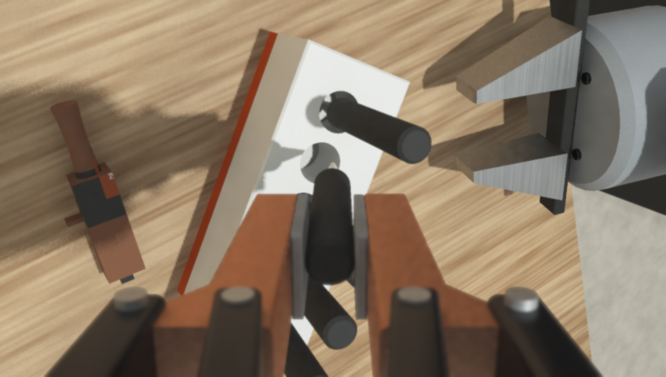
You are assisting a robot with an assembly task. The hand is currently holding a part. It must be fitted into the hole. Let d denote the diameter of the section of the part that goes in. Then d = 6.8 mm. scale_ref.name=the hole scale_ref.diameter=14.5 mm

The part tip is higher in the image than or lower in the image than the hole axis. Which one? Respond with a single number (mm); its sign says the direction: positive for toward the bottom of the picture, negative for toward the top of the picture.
-5

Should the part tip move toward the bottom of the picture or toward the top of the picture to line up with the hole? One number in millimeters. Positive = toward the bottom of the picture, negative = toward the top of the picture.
+5

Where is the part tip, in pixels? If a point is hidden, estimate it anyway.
[332, 164]

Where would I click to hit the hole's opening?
[320, 163]

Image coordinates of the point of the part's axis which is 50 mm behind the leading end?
[331, 220]

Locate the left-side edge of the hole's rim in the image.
[299, 165]

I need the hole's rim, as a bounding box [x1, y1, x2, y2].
[299, 142, 340, 183]

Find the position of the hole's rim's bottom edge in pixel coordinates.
[320, 183]

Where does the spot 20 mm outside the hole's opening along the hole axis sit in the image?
[342, 178]

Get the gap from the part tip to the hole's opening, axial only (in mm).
20 mm

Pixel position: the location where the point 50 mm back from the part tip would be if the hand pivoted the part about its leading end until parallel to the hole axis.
[408, 213]

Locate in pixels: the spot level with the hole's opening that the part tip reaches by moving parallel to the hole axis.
[311, 150]
